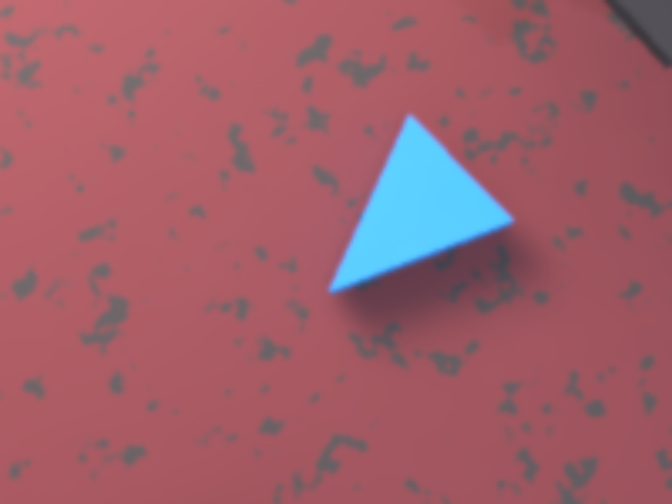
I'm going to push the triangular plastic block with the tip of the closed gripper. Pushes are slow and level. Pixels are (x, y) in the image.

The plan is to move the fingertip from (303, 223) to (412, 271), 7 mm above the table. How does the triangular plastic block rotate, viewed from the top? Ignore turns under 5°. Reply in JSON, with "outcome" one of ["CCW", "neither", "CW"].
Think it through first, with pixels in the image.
In the image, it goes mostly right.
The center of mass is at (417, 211).
The push's line passes below the center of mass.
Pushing right, below the center of mass, turns it counterclockwise.
Answer: {"outcome": "CCW"}
